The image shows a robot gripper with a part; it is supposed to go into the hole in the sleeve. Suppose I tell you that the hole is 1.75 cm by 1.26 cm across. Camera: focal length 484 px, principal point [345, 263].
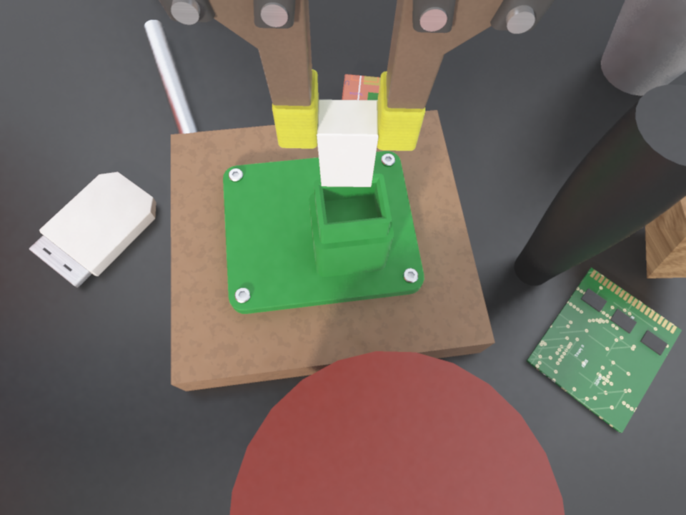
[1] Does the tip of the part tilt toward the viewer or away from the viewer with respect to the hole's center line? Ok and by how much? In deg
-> Away, 7 degrees
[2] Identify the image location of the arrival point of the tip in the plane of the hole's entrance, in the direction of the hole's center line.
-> [345, 188]
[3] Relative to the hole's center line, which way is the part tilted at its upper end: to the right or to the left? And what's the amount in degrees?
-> Left, 1 degree
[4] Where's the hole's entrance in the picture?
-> [352, 200]
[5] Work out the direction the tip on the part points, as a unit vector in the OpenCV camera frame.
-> [-0.01, 0.26, 0.97]
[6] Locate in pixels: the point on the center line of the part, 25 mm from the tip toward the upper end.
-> [347, 127]
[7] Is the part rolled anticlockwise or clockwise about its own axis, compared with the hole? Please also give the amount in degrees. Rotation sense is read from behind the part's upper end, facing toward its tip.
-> Clockwise, 8 degrees
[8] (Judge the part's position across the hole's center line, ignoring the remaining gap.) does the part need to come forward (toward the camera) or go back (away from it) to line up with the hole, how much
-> forward, 4.3 mm
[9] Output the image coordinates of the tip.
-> [346, 171]
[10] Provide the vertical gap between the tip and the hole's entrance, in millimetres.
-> 9.8 mm
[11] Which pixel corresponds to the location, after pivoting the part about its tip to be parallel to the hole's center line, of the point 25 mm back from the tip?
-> [349, 118]
